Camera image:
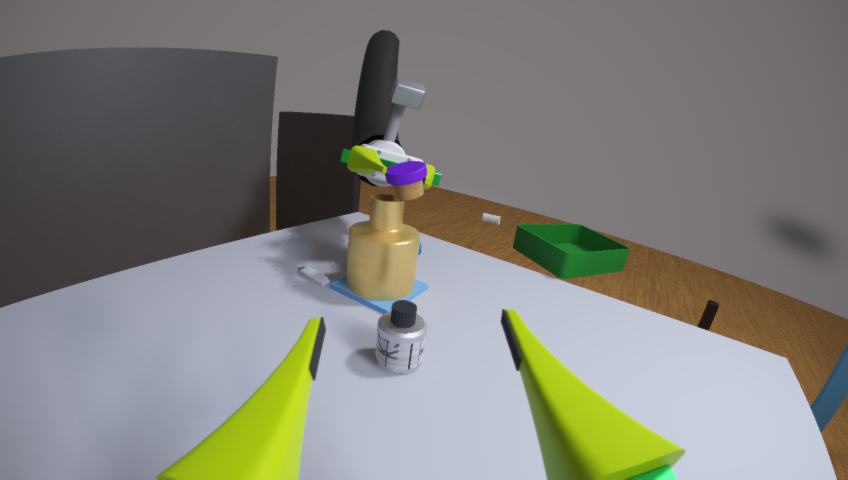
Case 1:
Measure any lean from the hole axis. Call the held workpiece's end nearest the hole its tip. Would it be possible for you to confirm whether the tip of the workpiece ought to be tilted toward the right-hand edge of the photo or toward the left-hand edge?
It ought to be tilted toward the left-hand edge.
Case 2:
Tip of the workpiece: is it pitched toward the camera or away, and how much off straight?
Away, 10°
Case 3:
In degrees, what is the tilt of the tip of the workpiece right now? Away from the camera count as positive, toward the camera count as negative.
+10°
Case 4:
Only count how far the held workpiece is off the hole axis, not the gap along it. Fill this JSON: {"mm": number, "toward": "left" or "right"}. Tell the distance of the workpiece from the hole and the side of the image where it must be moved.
{"mm": 19.9, "toward": "left"}
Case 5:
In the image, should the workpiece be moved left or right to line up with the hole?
Left
